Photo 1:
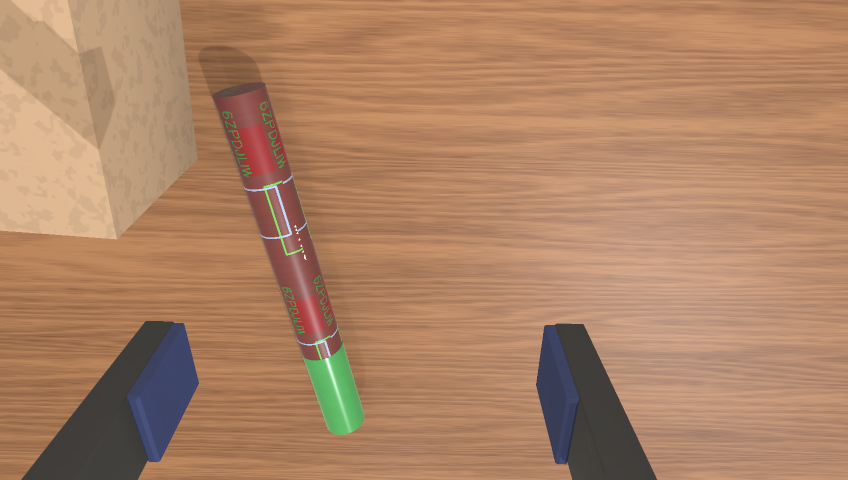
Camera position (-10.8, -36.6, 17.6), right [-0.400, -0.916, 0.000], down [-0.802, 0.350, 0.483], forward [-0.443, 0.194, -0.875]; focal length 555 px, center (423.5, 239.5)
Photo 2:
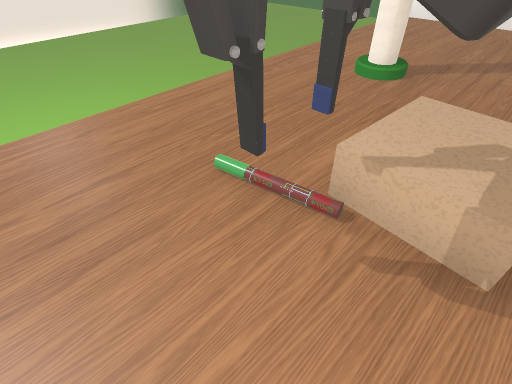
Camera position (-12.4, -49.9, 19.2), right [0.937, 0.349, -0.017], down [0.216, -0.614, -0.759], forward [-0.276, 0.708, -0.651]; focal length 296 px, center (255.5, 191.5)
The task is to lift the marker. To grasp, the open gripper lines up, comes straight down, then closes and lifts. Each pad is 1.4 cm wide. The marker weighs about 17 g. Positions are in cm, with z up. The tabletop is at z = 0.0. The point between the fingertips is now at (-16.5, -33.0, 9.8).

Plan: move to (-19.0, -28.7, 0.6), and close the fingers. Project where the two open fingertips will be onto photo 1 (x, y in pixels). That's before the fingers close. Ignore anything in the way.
(226, 271) and (400, 272)

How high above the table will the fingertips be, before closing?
0.6 cm

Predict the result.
It's held firmly, and lifts cleanly.

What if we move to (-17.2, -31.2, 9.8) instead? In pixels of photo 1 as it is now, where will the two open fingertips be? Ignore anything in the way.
(138, 408) and (463, 409)

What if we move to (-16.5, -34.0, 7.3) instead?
(274, 261) and (564, 263)
